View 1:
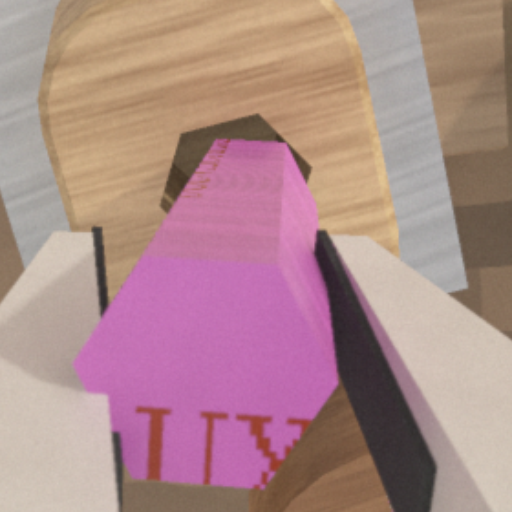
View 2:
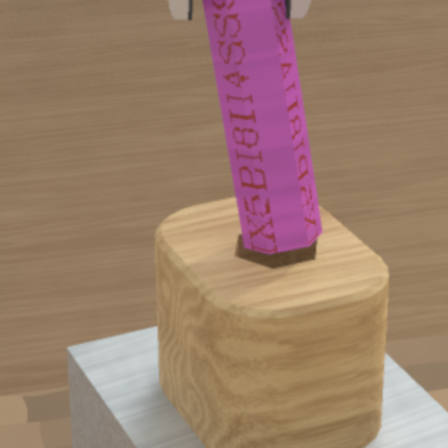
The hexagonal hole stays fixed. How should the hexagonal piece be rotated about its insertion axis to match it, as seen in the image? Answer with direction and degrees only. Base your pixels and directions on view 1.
counterclockwise 17 degrees

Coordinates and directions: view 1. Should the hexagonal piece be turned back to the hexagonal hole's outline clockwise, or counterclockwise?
counterclockwise

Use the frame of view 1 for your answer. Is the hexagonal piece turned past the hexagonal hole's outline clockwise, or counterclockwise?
clockwise

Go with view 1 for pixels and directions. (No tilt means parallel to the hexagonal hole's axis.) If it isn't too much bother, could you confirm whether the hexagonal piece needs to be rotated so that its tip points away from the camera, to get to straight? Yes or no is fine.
No

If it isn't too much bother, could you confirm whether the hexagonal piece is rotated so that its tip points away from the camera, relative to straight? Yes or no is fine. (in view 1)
Yes

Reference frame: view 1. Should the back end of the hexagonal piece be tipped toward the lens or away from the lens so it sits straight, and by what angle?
Away from the lens, 12°

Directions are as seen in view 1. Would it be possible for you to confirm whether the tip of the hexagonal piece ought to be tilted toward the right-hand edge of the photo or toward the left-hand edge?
It ought to be tilted toward the left-hand edge.

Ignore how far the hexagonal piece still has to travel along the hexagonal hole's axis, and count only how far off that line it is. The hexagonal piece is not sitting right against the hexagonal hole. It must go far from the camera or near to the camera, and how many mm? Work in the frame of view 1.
Near to the camera, by 1.0 mm.

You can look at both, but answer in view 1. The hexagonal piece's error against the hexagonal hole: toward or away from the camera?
Away

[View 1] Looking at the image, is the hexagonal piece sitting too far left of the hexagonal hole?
No

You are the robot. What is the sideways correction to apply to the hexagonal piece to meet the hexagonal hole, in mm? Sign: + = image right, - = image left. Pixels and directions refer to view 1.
-0.7 mm

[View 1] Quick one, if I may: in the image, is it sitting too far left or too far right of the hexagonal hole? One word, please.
right
